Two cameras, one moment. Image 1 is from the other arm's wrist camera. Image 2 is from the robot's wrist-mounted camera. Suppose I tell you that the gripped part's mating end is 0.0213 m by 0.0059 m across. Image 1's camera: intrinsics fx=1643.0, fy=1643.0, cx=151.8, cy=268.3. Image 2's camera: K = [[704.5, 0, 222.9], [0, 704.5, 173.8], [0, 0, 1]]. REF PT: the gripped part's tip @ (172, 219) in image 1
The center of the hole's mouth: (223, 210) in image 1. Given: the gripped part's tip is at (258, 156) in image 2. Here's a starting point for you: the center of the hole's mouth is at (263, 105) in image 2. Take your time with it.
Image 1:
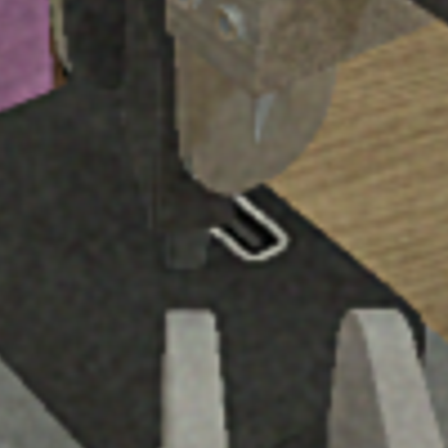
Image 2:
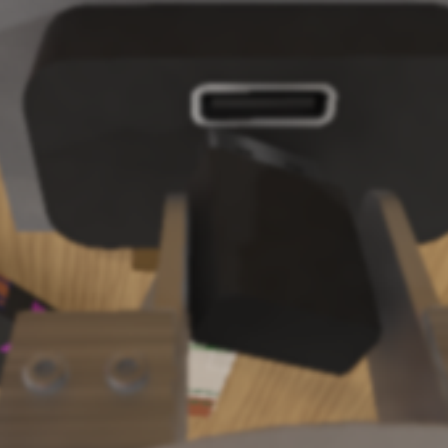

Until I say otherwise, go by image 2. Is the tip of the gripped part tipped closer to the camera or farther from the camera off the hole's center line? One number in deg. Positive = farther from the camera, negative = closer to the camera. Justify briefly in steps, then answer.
If it were straight, the gripped part would be seen about 40° from end-on
It's seen about 40° from end-on
Its rear end leans 40 - 40 = 0°
Answer: 0

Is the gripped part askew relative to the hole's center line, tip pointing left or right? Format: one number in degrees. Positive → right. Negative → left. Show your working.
Tip at (258, 156)
30 mm back along its center line: (280, 290)
If it were straight, that would be at (271, 291)
The difference has a component of 10.0 px right
At about 7.09 px/mm, that's 10.0 / 7.09 = 1.4 mm
Its rear end leans asin(1.4 / 30) = 3° that way, so its tip points left
Answer: -3

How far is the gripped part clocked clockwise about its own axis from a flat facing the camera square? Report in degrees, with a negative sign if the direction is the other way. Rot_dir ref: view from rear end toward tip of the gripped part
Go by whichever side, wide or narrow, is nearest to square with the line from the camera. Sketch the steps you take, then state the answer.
Across its tip, its midline runs from (202, 137) to (311, 173)
Square to the camera, that would run from (198, 166) to (319, 145)
So it's rolled about 34° clockwise
Answer: 34

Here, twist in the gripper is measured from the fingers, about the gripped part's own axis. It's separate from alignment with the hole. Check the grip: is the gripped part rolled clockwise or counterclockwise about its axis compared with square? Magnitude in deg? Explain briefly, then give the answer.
Across its tip, its midline runs from (202, 137) to (311, 173)
Square in the fingers, that would run from (197, 158) to (319, 153)
So it's rolled about 25° clockwise
Answer: clockwise, 25°

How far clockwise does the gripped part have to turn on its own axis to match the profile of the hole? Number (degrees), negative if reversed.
-25

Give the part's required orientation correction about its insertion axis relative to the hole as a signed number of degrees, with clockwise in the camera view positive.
-25°

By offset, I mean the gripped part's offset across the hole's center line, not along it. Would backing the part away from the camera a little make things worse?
Yes
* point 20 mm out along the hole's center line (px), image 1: (228, 103)
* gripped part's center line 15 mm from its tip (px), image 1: (177, 140)
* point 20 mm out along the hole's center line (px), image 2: (272, 185)
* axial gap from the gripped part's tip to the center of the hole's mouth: 2.3 mm
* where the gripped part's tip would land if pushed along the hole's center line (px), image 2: (257, 147)
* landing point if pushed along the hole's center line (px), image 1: (172, 231)
